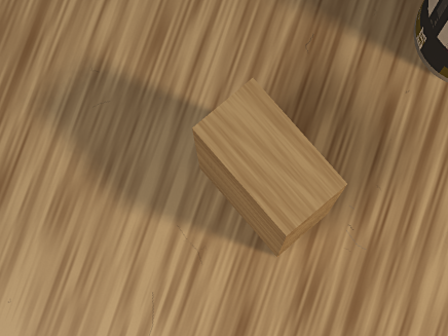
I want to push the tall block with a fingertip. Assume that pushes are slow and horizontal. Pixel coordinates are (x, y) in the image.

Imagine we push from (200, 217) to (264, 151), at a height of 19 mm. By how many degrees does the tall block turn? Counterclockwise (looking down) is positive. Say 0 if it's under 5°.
-42
